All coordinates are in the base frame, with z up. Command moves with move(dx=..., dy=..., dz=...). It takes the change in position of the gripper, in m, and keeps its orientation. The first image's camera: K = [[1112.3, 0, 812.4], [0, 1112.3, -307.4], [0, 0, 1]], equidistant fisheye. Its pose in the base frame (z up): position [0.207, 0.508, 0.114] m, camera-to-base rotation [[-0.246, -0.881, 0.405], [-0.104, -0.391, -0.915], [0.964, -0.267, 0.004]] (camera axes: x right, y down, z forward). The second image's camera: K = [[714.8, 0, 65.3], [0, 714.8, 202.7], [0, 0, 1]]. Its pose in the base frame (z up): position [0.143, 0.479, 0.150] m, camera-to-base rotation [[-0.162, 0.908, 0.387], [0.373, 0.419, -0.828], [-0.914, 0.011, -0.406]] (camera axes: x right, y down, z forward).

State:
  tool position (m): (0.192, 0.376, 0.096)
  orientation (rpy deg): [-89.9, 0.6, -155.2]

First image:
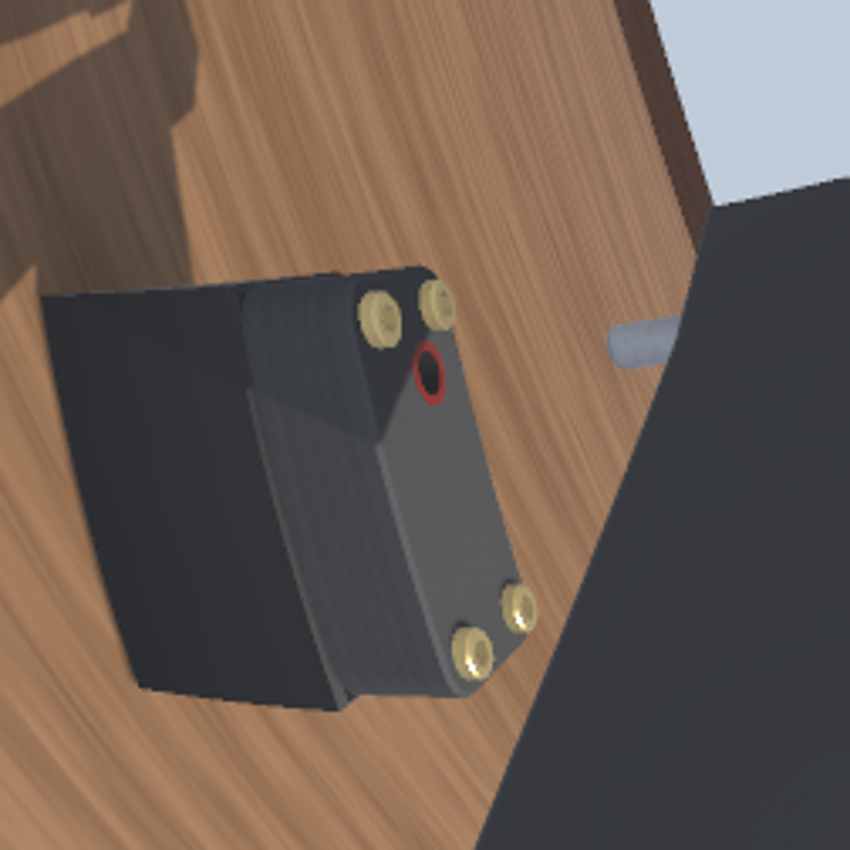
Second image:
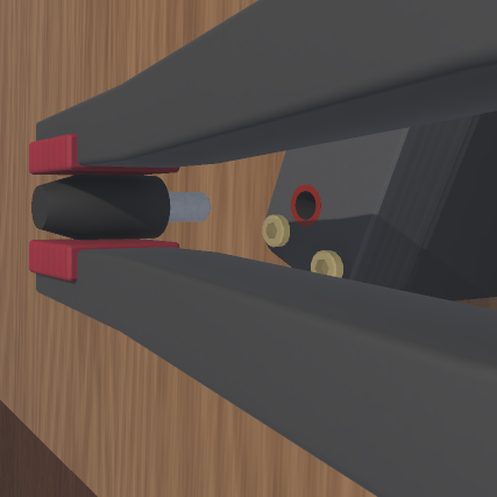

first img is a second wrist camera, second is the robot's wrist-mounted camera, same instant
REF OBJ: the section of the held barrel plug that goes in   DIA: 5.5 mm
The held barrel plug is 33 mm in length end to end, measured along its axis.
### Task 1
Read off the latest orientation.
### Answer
[-89.9, 0.6, -155.2]
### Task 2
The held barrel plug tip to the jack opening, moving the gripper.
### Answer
move(dx=0.000, dy=0.000, dz=-0.024)
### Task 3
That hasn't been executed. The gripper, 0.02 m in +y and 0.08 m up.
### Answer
move(dx=0.000, dy=0.020, dz=0.080)
